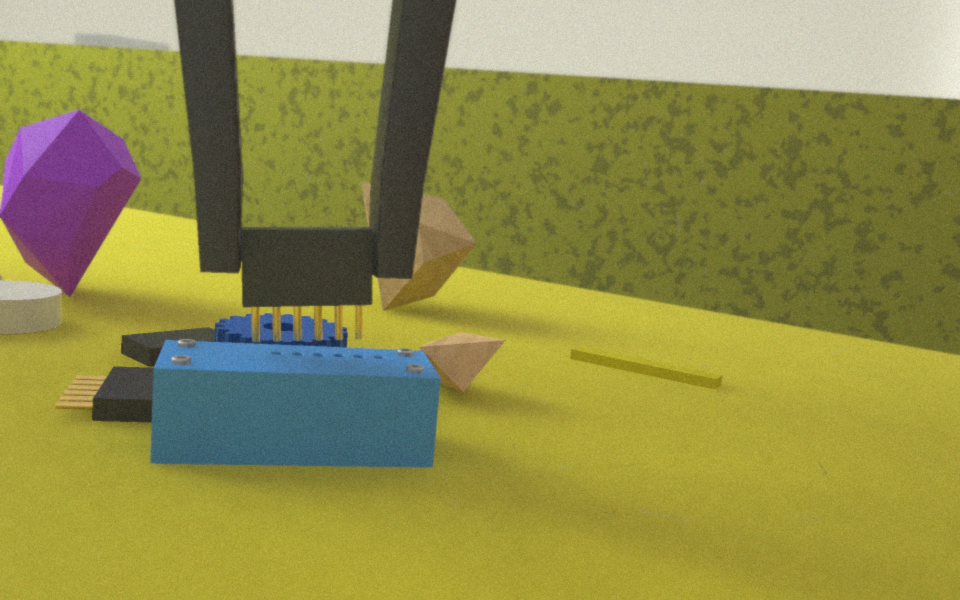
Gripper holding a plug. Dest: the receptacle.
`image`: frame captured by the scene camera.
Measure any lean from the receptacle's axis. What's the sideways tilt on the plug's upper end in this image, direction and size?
Left, 4.1°
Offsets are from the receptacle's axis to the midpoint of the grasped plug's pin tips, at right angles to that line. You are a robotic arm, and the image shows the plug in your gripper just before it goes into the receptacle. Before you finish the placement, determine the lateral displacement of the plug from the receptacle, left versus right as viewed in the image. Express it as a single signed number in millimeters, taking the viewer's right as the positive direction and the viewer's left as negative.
-5 mm
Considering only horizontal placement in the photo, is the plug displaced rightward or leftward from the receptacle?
It's displaced leftward.
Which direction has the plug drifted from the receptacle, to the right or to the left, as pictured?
It has drifted to the left.
